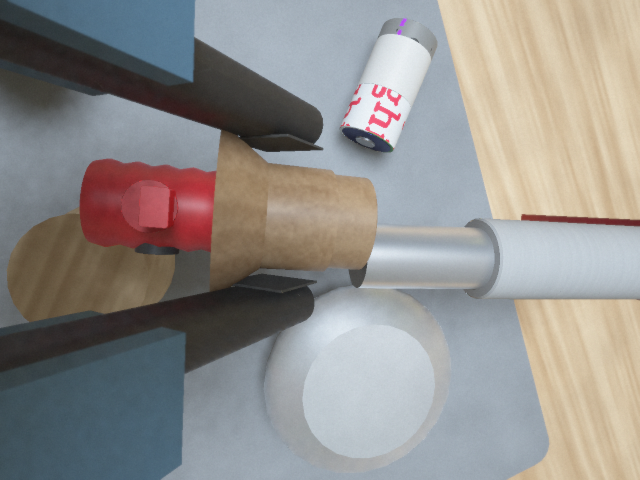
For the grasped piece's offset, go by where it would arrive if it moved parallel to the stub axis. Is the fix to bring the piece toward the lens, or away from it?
Away from the lens, 5 mm.

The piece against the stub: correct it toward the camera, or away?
away

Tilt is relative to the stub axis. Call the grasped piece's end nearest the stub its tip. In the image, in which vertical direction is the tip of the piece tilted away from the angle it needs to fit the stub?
Down

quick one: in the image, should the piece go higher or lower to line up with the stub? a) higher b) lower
b
